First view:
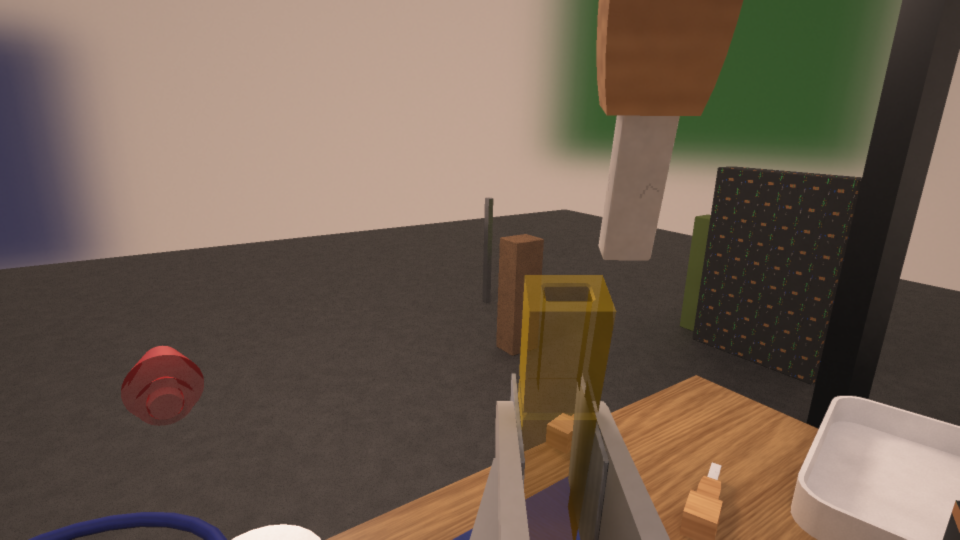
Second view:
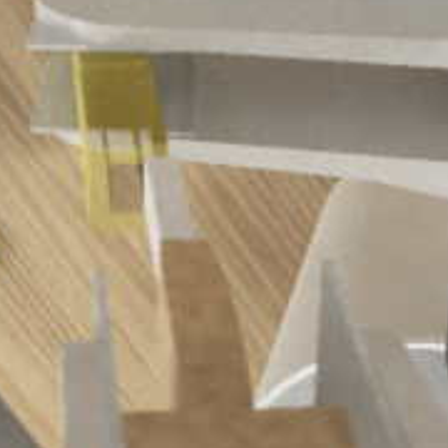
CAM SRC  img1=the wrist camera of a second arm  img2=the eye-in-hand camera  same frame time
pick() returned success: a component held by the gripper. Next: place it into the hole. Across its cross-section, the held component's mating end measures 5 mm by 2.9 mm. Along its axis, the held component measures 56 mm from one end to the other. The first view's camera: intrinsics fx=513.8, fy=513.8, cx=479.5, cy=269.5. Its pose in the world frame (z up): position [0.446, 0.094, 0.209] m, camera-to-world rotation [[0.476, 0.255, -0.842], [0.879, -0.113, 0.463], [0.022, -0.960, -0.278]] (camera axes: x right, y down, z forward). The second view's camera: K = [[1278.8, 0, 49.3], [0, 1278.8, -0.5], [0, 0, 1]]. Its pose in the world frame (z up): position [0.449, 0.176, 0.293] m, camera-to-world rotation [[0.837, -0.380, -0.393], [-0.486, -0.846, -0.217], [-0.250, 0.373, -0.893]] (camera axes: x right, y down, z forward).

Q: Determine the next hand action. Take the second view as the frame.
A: Move the component 3 mm left and 5 mm farther from the camera. Then push it straight in.
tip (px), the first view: (623, 253)
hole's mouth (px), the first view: (568, 292)
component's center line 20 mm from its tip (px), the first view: (657, 55)
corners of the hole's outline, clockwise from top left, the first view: (543, 284), (588, 284), (593, 300), (546, 300)
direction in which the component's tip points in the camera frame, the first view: [0.00, 0.85, 0.53]
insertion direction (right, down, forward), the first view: [0.00, 0.85, 0.53]
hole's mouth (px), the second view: (128, 190)
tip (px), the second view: (160, 180)
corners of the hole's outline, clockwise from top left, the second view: (111, 166), (145, 164), (146, 213), (111, 215)
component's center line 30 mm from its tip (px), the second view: (207, 415)
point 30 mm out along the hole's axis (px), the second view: (162, 408)
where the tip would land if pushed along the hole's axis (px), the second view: (152, 143)
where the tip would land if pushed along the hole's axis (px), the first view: (615, 303)
